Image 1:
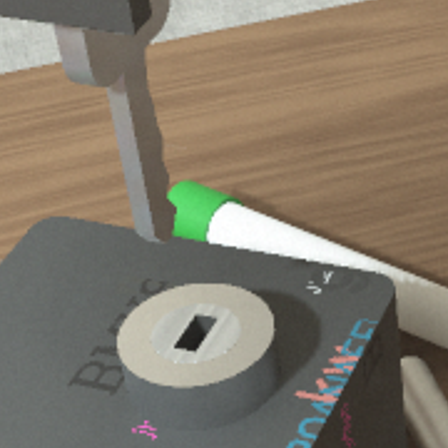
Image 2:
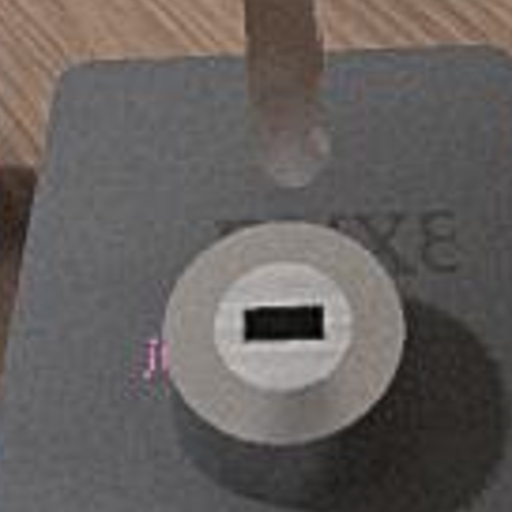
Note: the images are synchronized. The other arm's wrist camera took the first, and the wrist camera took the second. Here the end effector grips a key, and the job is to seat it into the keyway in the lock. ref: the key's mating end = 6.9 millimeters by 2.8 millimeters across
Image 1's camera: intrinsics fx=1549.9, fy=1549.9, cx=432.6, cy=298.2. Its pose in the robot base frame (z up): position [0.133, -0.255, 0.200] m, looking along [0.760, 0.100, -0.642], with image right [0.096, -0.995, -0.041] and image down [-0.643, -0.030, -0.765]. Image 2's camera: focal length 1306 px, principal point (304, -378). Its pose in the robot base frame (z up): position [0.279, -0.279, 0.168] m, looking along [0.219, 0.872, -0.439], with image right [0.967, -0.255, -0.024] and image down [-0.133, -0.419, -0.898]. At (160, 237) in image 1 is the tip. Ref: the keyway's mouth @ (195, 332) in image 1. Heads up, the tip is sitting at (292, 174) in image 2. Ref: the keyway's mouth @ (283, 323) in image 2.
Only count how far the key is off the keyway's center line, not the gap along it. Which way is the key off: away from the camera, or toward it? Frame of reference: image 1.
away
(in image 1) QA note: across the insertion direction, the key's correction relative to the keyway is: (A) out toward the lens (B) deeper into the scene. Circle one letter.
A
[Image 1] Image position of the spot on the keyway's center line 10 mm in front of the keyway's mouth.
(185, 278)
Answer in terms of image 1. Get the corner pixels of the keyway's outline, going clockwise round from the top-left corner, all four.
(196, 314), (218, 318), (195, 352), (173, 347)
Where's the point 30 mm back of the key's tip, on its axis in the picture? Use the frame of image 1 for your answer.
(123, 48)
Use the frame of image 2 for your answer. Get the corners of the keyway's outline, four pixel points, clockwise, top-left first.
(242, 308), (323, 304), (325, 339), (242, 343)
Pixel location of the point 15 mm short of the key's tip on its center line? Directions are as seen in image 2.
(287, 50)
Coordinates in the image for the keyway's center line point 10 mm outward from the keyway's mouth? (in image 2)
(279, 250)
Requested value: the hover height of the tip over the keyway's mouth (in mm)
15.4 mm
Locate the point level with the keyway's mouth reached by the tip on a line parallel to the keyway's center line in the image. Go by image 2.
(296, 287)
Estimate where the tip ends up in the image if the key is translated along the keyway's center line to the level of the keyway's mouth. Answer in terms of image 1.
(176, 322)
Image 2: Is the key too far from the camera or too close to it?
Too far from the camera, by 3.7 mm.
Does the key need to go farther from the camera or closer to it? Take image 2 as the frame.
Closer to the camera, by 3.7 mm.
